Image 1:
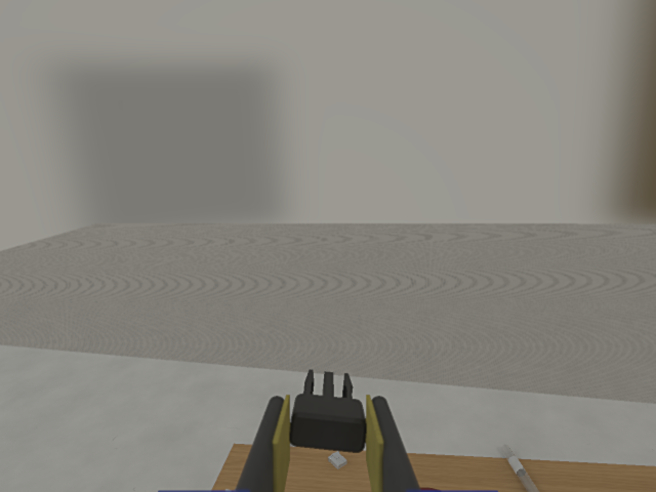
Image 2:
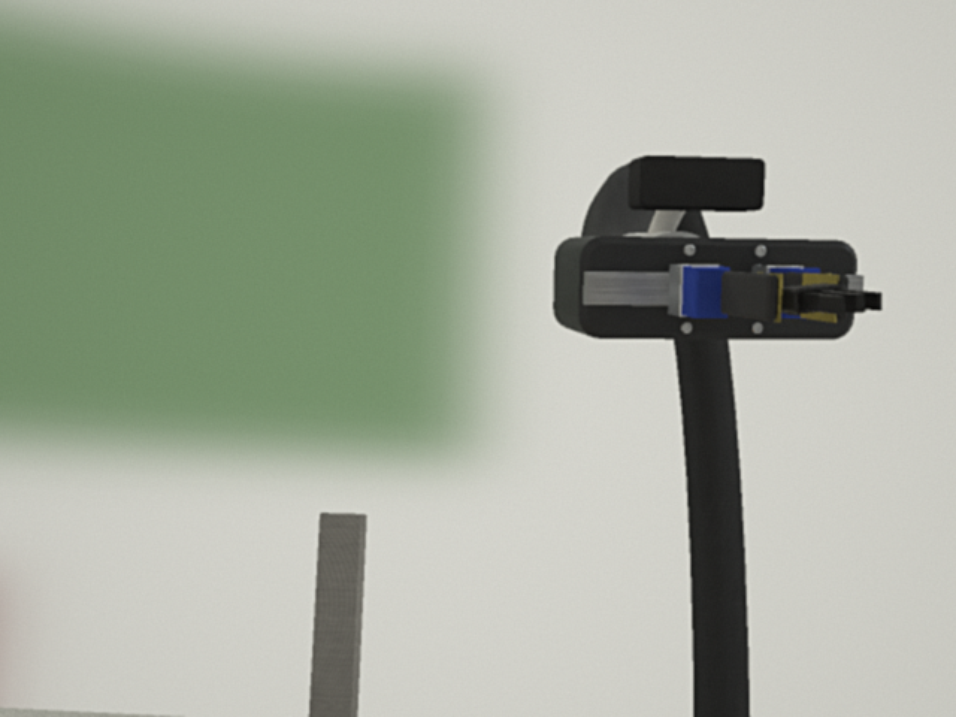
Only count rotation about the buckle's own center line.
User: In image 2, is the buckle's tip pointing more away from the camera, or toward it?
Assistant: Toward
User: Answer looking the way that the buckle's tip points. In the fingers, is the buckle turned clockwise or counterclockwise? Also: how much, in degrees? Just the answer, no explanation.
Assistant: 6 degrees clockwise
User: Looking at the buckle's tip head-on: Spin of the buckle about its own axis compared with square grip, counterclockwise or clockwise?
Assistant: Counterclockwise
